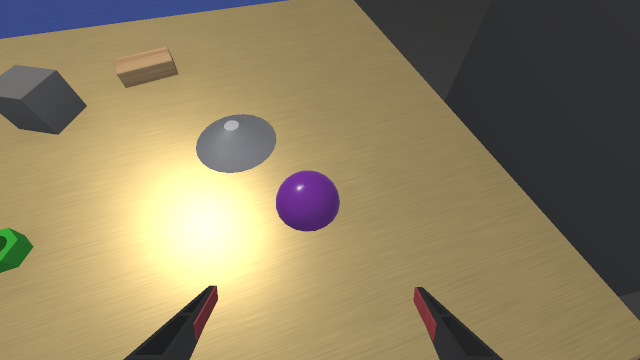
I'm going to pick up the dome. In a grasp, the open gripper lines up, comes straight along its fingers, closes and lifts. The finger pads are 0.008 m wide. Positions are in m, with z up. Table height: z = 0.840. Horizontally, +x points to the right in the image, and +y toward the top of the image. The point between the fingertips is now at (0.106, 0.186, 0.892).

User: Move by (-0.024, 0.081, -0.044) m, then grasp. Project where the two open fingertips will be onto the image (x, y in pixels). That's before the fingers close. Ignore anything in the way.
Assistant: (225, 196) and (348, 198)

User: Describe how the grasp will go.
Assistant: It's held firmly, and lifts cleanly.
